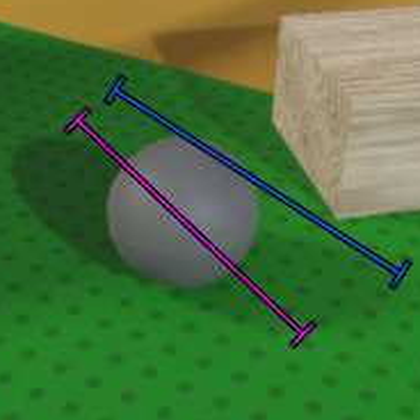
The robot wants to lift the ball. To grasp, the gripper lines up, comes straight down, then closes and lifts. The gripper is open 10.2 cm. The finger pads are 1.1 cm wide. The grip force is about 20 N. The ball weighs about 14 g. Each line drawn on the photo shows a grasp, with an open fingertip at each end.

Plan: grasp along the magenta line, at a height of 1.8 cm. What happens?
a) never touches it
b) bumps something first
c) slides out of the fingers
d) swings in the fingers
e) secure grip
e
